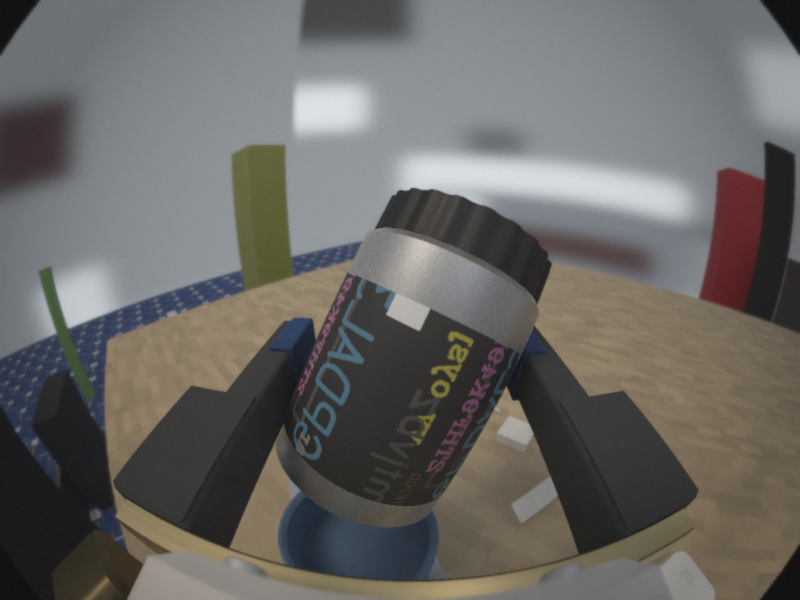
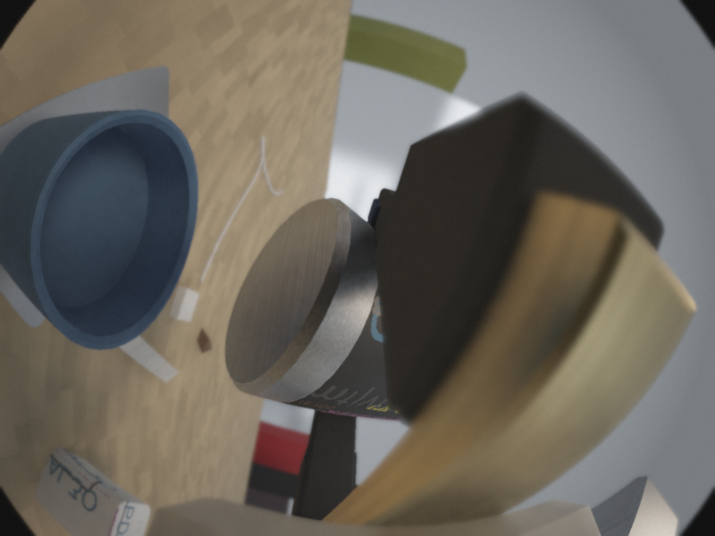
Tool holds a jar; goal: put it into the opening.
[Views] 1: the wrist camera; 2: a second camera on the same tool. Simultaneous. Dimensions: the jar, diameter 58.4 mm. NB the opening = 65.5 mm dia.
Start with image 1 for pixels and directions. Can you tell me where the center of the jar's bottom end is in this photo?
(355, 468)
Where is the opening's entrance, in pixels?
(356, 531)
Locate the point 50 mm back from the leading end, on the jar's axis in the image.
(420, 342)
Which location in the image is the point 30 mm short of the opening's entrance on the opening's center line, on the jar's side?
(347, 501)
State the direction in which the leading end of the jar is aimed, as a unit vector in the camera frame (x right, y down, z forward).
[-0.43, 0.90, -0.02]
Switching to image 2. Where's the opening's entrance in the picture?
(134, 235)
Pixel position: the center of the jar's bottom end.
(268, 283)
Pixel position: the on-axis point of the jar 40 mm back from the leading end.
(367, 333)
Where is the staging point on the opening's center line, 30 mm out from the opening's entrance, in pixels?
(210, 262)
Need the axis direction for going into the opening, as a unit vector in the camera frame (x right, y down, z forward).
[-0.96, -0.28, -0.08]
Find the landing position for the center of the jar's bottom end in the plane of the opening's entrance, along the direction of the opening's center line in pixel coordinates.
(146, 242)
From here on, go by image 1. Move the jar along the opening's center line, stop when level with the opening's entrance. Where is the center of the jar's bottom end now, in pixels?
(366, 521)
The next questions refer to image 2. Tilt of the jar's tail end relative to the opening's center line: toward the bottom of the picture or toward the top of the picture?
down
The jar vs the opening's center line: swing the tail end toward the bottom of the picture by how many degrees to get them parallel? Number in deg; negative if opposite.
-11
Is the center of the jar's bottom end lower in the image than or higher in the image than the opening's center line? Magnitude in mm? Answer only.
lower, 0.6 mm
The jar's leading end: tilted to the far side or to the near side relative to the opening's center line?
near side
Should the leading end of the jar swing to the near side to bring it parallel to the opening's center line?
no
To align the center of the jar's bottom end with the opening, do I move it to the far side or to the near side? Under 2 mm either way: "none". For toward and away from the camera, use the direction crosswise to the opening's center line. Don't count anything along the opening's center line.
near side
